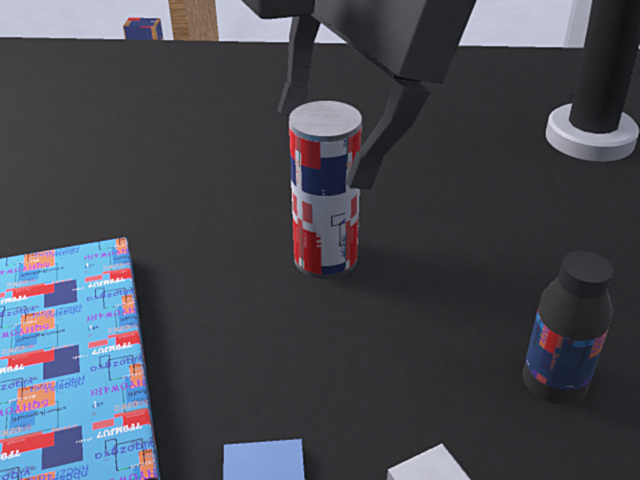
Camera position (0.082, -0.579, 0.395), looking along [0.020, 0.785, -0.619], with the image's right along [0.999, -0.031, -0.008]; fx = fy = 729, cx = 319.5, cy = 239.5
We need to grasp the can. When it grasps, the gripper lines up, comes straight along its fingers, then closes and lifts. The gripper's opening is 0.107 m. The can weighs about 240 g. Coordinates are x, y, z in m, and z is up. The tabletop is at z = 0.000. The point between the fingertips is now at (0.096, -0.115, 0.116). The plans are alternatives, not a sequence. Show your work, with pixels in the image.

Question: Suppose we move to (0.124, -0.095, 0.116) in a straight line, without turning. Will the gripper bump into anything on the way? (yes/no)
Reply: Path of the gripper's tip: (320, 147) to (357, 132)
Height above the table: 0.116 m to 0.116 m
Nothing is in the way.
Answer: no

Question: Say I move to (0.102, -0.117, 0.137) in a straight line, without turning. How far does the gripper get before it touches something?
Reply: Path of the gripper's tip: (320, 147) to (330, 123)
Height above the table: 0.116 m to 0.137 m
Nothing is in the way.
Answer: All the way

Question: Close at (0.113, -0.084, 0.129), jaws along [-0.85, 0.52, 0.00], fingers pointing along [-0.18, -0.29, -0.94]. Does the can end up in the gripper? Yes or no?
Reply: Open fingertips: (282, 94) and (406, 127)
Their height above the table: 0.129 m
Way in: clear.
The fingers overlap it by 0.005 m from their tips.
They meet a corner or a slope.
That's too steep for friction to hold.
Answer: No

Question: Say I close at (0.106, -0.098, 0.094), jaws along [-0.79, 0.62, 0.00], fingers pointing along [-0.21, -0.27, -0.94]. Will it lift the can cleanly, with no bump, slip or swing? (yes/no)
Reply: Open fingertips: (280, 139) and (393, 182)
Their height above the table: 0.094 m
Way in: clear.
The fingers overlap it by 0.044 m from their tips.
Width at the pads: 0.051 m
Once gripped, the pads press on it about 5° from head-on.
Weight: about 240 g
Center of mass: (325, 193)
The pads can hold that.
Answer: yes

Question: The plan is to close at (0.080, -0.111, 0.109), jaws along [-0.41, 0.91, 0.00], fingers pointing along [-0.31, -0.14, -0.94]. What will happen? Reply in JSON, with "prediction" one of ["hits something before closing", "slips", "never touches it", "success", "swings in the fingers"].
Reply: Open fingertips: (271, 121) and (332, 188)
Their height above the table: 0.109 m
Way in: clear.
The fingers overlap it by 0.029 m from their tips.
Width at the pads: 0.051 m
Once gripped, the pads press on it about 10° from head-on.
Weight: about 240 g
Center of mass: (325, 193)
The pads can hold that.
Answer: {"prediction": "success"}

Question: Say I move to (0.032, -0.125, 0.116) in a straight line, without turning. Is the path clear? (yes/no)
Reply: Path of the gripper's tip: (320, 147) to (233, 156)
Height above the table: 0.116 m to 0.116 m
Nothing is in the way.
Answer: yes
